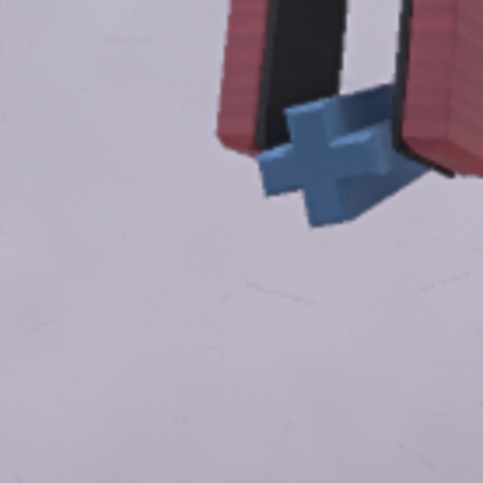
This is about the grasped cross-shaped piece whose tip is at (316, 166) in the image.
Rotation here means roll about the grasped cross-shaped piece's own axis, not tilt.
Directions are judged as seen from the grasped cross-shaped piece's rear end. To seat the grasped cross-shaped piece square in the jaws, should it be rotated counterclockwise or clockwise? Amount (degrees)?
10 degrees counterclockwise
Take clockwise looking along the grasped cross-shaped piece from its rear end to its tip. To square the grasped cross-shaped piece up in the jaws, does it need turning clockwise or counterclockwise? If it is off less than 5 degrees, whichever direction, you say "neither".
counterclockwise
